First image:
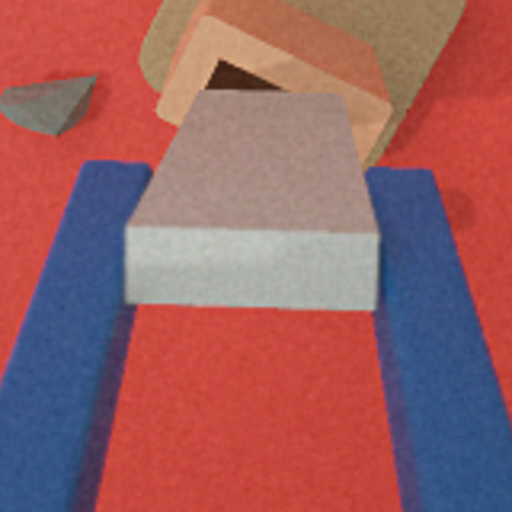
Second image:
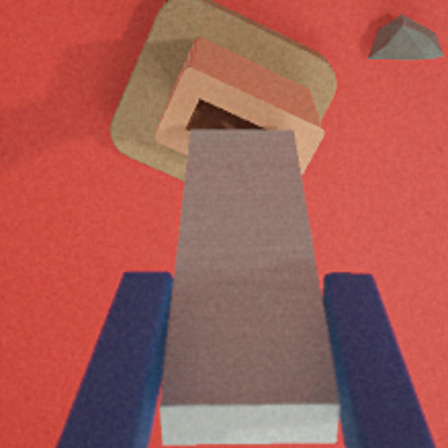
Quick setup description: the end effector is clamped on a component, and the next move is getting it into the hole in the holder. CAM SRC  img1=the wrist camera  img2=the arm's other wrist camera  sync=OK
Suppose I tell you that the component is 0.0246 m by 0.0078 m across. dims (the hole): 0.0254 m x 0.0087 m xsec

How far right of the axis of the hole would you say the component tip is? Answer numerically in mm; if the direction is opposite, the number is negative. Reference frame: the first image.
-0.6
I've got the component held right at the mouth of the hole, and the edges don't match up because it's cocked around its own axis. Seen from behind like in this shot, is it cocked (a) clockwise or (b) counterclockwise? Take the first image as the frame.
b
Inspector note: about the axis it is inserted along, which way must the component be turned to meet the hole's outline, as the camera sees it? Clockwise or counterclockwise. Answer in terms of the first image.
clockwise
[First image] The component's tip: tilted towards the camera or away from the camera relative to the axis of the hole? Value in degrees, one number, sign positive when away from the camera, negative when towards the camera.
8.5
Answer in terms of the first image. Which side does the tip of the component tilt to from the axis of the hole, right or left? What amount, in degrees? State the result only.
1.0° right
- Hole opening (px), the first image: [274, 110]
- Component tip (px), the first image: [270, 113]
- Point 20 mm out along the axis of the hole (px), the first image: [273, 150]
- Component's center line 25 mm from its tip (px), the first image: [266, 143]
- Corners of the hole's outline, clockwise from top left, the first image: [220, 57], [349, 120], [326, 161], [198, 100]
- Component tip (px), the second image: [242, 144]
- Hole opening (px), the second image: [239, 135]
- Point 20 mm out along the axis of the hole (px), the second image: [238, 164]
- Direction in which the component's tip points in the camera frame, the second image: [-0.03, -0.50, 0.87]
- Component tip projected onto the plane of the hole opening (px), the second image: [242, 138]
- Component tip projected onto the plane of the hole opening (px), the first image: [270, 106]
